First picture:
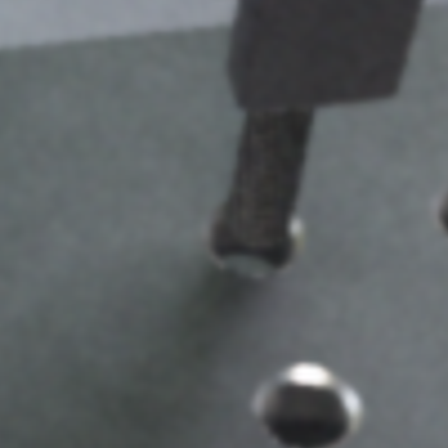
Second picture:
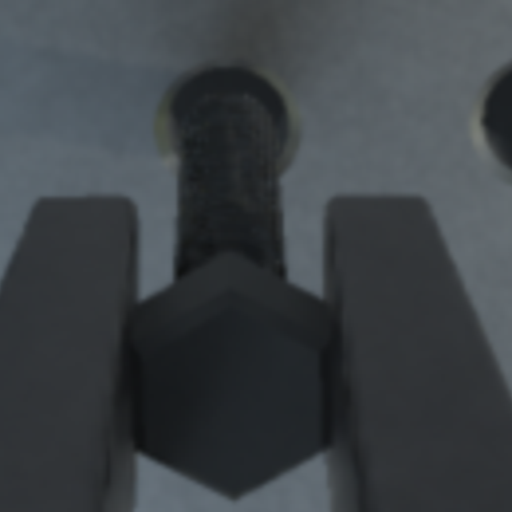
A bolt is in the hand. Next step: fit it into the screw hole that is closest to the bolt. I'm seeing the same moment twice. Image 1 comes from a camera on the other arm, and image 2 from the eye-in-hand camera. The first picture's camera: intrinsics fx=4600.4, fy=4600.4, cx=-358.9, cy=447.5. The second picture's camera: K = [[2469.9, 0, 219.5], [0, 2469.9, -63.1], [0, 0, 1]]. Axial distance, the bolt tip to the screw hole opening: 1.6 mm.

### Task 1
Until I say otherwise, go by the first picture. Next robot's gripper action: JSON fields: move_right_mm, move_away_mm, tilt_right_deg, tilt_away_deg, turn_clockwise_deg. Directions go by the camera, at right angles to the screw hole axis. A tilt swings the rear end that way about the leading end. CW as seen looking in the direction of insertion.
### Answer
{"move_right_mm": -0.2, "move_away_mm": -0.1, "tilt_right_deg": 0, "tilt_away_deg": 0, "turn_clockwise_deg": 0}
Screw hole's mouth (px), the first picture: (253, 236)
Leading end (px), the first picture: (258, 222)
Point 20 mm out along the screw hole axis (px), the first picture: (289, 52)
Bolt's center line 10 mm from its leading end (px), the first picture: (276, 132)
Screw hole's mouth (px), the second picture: (228, 128)
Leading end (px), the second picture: (228, 136)
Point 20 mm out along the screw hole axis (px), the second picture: (228, 277)
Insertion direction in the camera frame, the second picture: [0.00, -0.25, 0.97]
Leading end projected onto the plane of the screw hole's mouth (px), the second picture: (228, 125)
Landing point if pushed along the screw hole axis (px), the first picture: (255, 236)
